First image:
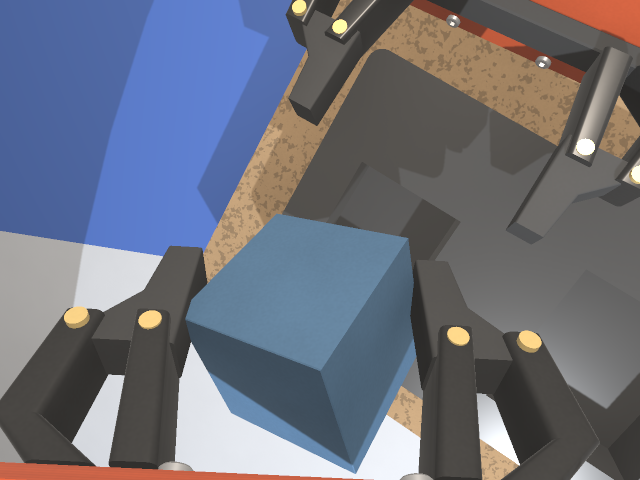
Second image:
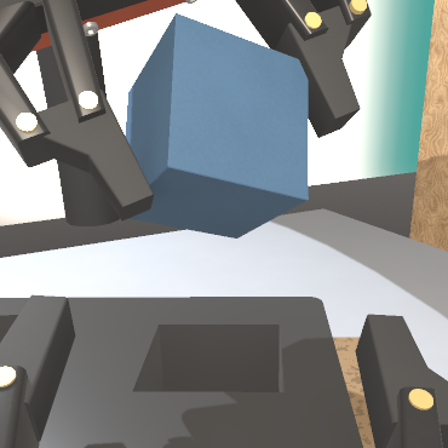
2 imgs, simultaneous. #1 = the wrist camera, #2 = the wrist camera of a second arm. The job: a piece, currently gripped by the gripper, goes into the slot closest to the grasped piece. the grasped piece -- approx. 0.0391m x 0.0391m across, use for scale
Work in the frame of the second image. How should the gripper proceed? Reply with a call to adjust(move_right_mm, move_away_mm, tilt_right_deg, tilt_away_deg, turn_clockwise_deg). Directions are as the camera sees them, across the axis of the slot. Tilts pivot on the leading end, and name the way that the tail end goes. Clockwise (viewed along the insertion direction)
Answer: adjust(-0.2, -4.6, -4, -34, 30)
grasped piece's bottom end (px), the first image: (350, 279)
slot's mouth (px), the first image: (380, 238)
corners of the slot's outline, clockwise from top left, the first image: (361, 161), (460, 221), (398, 313), (307, 254)
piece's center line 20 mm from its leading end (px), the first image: (313, 331)
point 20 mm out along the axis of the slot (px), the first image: (371, 249)
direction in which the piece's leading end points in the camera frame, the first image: [0.51, -0.60, 0.61]
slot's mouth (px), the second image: (213, 354)
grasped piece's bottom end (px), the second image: (208, 209)
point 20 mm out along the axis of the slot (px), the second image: (211, 292)
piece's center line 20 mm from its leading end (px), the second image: (210, 142)
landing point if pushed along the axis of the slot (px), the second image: (214, 346)
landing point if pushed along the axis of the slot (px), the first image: (374, 249)
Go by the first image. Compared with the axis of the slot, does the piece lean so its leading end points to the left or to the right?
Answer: right
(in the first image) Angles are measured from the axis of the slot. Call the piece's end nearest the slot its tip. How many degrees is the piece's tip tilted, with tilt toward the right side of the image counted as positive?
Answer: 17.6°
